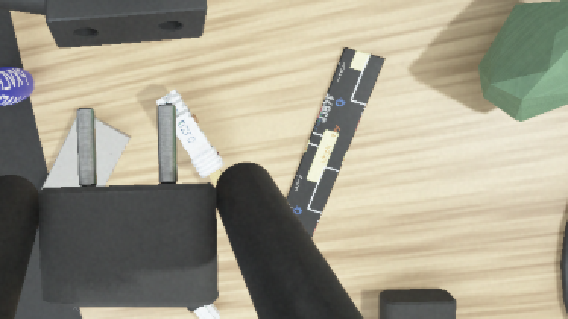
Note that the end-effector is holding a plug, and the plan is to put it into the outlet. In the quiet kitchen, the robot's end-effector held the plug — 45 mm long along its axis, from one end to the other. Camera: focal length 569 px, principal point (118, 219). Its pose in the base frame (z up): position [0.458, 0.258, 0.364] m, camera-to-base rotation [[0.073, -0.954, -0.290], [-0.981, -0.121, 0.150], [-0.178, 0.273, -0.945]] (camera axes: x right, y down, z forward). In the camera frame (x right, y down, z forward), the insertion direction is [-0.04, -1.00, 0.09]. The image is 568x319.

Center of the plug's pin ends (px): (125, 106)
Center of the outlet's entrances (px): (127, 30)
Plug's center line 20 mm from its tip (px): (128, 192)
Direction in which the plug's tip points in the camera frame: [-0.03, -1.00, -0.06]
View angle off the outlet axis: 67°
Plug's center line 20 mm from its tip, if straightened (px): (129, 191)
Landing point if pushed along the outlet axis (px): (122, 42)
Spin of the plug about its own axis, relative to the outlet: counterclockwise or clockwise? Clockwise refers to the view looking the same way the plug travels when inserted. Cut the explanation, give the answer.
Counterclockwise
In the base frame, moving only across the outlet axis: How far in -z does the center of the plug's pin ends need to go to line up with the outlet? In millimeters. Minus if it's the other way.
-6
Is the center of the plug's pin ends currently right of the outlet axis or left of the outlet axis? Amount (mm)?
1 mm left
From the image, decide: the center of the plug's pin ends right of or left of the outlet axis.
Left
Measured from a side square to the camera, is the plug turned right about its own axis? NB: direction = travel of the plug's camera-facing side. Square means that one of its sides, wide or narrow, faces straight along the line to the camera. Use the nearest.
No
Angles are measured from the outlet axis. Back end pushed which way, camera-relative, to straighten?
Toward the camera.
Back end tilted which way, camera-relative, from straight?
Away from the camera.
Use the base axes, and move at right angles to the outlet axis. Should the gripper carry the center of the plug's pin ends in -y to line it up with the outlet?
Yes
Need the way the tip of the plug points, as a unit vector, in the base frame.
[0.97, 0.14, -0.21]
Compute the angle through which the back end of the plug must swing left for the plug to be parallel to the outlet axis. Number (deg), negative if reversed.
-1
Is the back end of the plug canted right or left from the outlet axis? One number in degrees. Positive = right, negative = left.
-1
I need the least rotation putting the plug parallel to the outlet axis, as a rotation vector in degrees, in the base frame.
[-1, 8, 2]
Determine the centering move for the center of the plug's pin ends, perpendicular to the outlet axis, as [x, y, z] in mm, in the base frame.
[2.6, -2.0, 6.0]
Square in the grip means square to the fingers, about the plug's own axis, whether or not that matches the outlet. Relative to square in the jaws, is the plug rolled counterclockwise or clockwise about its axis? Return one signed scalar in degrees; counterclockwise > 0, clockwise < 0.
6
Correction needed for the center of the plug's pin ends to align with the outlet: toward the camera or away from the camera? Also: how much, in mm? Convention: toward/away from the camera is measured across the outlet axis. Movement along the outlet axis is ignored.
7 mm toward
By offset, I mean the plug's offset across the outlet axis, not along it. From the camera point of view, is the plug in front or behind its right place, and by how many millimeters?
Behind, 7 mm
